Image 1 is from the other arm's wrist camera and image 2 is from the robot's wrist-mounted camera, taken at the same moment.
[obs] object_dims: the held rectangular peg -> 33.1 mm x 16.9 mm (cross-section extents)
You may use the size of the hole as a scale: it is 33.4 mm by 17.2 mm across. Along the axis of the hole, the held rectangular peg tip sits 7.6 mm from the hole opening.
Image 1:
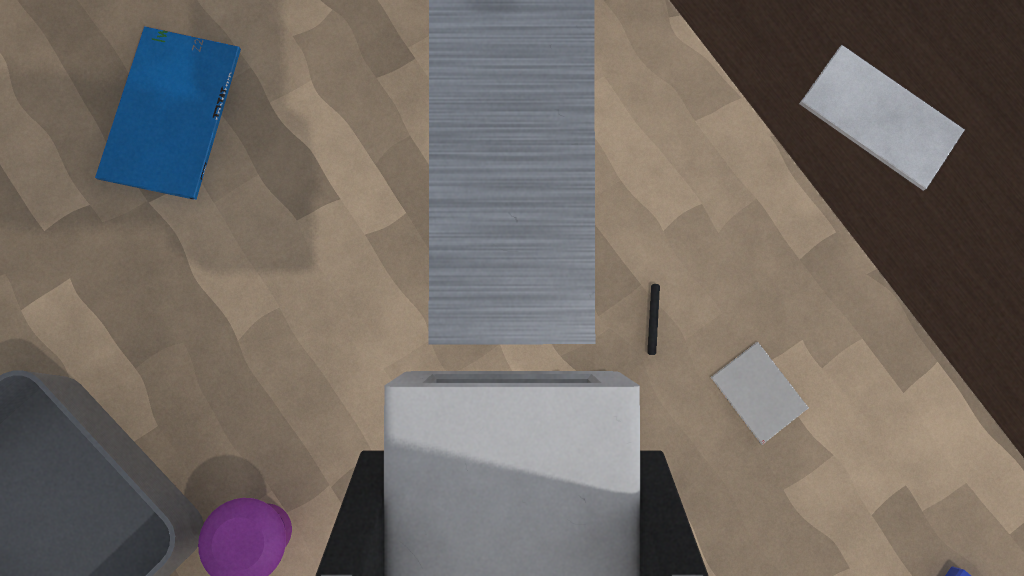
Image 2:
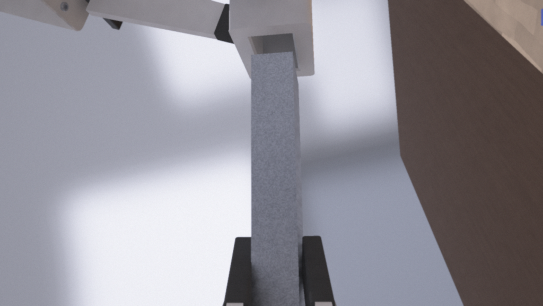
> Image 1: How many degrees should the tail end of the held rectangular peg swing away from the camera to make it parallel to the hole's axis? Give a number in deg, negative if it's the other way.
0
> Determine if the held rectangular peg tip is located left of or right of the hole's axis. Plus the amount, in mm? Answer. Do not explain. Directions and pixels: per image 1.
0 mm
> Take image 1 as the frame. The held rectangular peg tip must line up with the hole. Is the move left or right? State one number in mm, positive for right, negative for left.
0
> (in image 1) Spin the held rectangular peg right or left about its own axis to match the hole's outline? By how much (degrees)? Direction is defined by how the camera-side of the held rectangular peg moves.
0 deg
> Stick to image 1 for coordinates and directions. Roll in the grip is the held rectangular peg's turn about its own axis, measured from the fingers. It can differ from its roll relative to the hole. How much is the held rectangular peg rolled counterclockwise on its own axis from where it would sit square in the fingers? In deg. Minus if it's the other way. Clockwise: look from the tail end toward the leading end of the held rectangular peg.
7
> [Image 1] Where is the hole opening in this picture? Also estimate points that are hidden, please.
(511, 378)
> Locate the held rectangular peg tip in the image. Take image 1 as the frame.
(511, 341)
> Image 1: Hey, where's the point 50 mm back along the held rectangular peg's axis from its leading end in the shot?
(511, 104)
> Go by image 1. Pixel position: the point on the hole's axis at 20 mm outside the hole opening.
(511, 282)
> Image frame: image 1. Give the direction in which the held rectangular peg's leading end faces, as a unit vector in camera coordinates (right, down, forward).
[0.00, 1.00, -0.02]
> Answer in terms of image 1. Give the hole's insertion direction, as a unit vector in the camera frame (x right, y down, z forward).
[0.00, 1.00, -0.02]
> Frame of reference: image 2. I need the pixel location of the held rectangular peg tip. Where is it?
(276, 70)
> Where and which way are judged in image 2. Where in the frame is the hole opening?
(276, 55)
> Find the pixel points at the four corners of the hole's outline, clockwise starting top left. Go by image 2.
(250, 37), (292, 34), (298, 70), (263, 72)
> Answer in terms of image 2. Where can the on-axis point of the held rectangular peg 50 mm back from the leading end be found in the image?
(278, 182)
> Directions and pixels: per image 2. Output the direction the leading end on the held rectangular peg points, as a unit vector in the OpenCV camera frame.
[-0.01, -0.97, 0.24]
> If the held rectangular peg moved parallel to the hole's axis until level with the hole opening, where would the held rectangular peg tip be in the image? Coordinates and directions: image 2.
(276, 55)
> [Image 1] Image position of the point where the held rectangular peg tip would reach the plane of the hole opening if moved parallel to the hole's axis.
(511, 378)
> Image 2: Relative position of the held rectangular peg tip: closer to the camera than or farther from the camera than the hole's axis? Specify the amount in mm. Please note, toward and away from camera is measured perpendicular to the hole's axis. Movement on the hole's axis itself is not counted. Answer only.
0 mm
